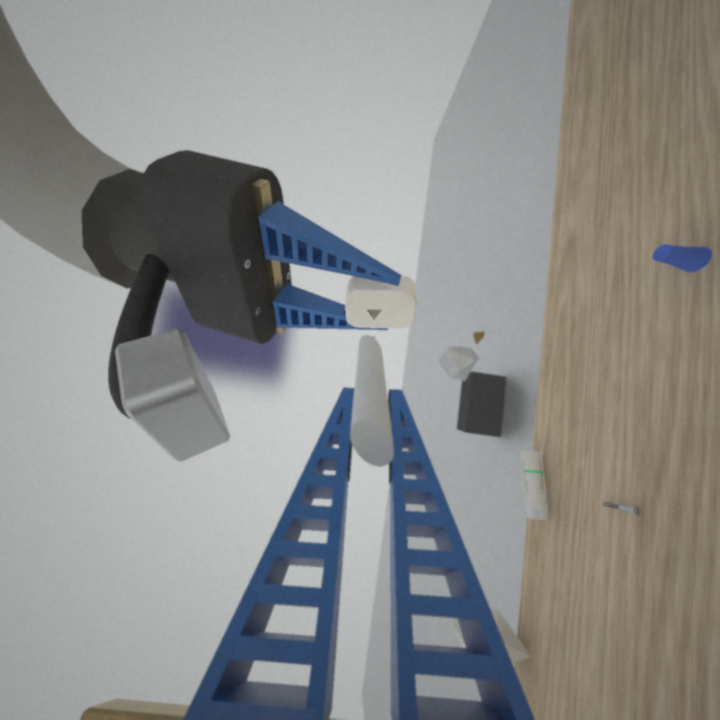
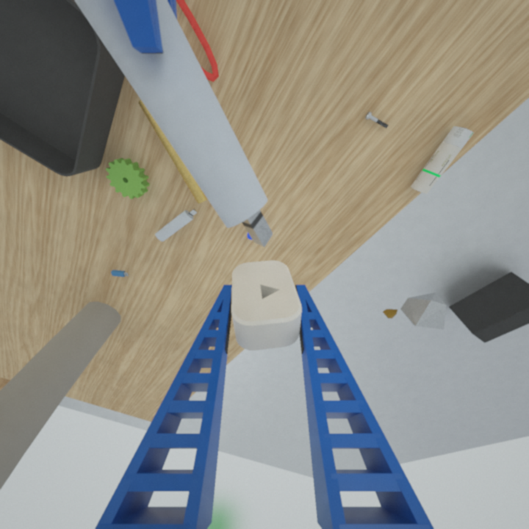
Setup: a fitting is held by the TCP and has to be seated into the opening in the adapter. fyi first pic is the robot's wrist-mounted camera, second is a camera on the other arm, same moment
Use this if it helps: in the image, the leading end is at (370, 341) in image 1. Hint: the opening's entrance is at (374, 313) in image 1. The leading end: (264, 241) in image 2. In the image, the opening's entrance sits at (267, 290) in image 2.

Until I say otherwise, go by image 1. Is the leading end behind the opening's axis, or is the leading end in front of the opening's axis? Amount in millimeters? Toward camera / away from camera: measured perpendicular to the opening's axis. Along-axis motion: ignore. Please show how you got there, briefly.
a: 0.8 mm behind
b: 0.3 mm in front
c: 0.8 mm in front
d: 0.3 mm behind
Image 1: leading end at (370, 341), opening at (374, 313)
Image 2: leading end at (264, 241), opening at (267, 290)
Let g be the gap along the axis, d the offset away from image 1's camera, and s the offset to the right in image 1
s ≈ -1.4 mm
In image 1 it looks 14.9 mm out along the axis: 0.63 g + 0.77 d = 14.9
In image 2 it looks -0.7 mm across the axis (right is positive): 1.0 d - 0.09 s = -0.7
Solving: g = 24.7 mm, d = -0.8 mm
Answer: c

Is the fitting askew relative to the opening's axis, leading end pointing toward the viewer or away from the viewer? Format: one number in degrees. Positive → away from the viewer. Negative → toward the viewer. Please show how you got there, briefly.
If it were straight, the fitting would be seen about 45° from end-on
It's seen about 20° from end-on
Its tail end leans 45 - 20 = 25° toward the viewer, so its leading end points away from the viewer
Answer: 25

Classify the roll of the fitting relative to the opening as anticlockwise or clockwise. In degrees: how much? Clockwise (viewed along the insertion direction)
26° anticlockwise

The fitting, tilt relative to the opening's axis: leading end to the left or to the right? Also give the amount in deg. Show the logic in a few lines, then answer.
Leading end at (370, 341)
50 mm back along its center line: (371, 386)
If it were straight, that would be at (366, 426)
The difference has a component of 3.0 px to the right
At about 2.54 px/mm, that's 3.0 / 2.54 = 1.2 mm
Its tail end leans asin(1.2 / 50) = 1° that way, so its leading end points to the left
Answer: 1° left
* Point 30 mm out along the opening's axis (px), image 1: (372, 350)
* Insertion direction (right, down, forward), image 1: [0.06, -0.75, 0.66]
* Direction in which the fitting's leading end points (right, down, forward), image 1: [0.03, -0.39, 0.92]
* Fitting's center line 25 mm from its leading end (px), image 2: (225, 175)
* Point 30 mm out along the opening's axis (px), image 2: (265, 225)
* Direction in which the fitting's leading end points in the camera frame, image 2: [0.45, 0.72, 0.52]
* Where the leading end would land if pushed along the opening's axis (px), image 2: (265, 293)
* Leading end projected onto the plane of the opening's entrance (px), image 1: (371, 312)
